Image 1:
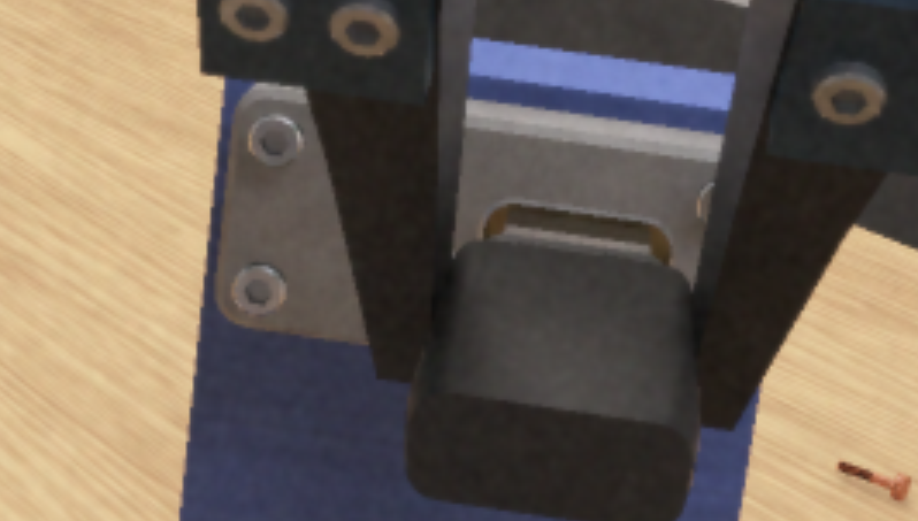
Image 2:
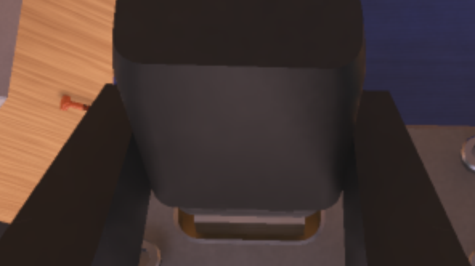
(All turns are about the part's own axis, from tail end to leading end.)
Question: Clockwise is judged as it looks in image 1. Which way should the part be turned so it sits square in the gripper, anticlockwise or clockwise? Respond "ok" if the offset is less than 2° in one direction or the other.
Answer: ok
